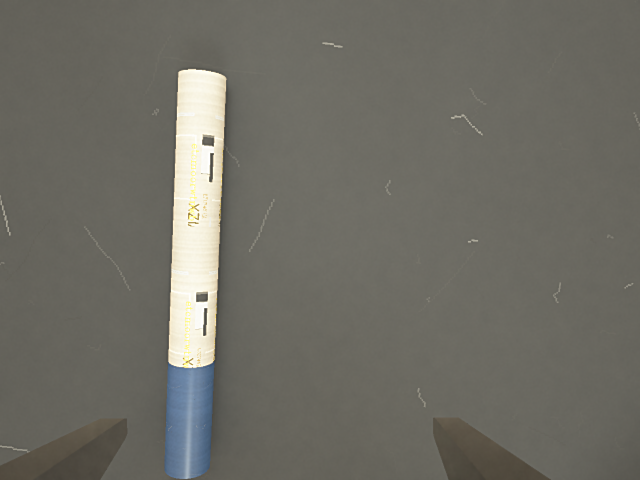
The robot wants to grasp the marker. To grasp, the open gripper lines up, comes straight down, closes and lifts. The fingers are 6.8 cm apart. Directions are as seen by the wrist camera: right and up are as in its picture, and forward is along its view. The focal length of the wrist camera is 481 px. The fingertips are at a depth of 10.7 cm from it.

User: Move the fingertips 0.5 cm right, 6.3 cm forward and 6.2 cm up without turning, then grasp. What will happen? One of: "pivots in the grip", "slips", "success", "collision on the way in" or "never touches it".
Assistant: collision on the way in
